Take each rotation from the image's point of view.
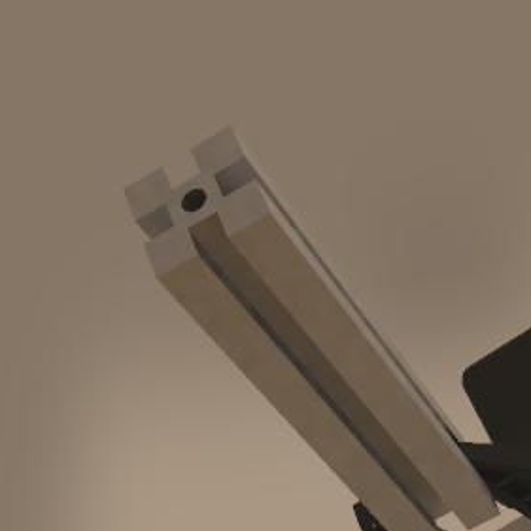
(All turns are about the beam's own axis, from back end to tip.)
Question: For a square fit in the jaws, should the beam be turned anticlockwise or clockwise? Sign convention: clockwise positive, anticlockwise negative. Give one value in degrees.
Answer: 5
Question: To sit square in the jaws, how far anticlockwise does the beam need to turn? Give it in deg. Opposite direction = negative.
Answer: -5
